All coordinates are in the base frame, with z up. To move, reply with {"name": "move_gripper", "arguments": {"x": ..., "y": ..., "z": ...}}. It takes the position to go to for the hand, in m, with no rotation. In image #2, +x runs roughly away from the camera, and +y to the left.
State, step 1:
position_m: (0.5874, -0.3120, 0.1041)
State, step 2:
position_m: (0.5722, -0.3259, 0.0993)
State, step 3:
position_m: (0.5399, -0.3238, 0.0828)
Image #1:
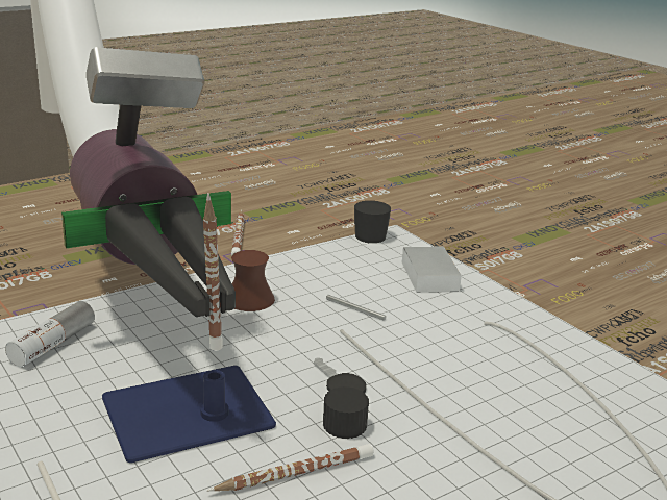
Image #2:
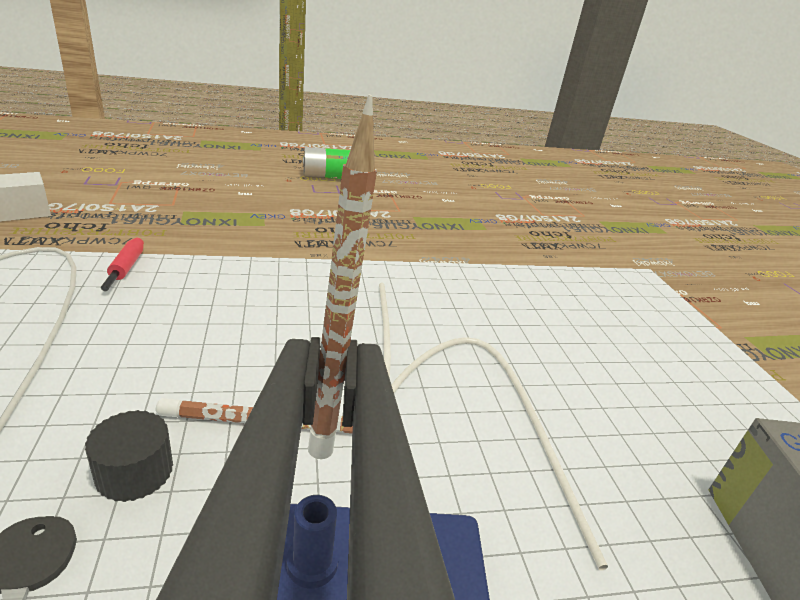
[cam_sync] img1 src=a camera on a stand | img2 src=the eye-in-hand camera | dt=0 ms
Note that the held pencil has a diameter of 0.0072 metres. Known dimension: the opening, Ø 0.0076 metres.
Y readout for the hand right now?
-0.3238

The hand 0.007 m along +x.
{"name": "move_gripper", "arguments": {"x": 0.5469, "y": -0.3238, "z": 0.0828}}

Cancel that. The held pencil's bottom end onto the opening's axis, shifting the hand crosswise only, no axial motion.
{"name": "move_gripper", "arguments": {"x": 0.5358, "y": -0.3236, "z": 0.0828}}

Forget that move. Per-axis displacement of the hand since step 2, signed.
(-0.0323, 0.0021, -0.0165)
